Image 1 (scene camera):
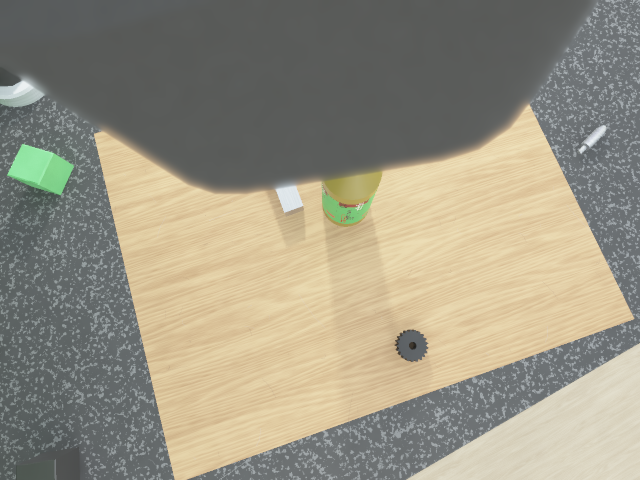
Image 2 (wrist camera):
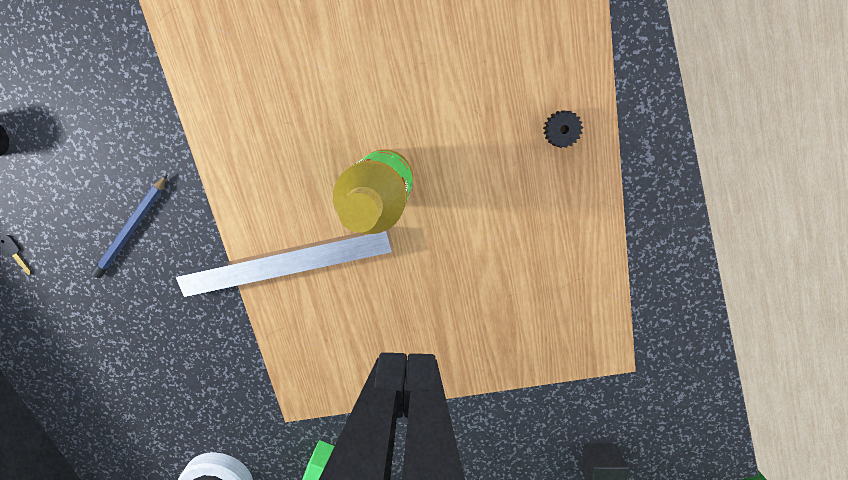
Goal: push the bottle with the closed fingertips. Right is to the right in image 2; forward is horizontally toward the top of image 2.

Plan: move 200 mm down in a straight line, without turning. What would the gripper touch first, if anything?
Nothing
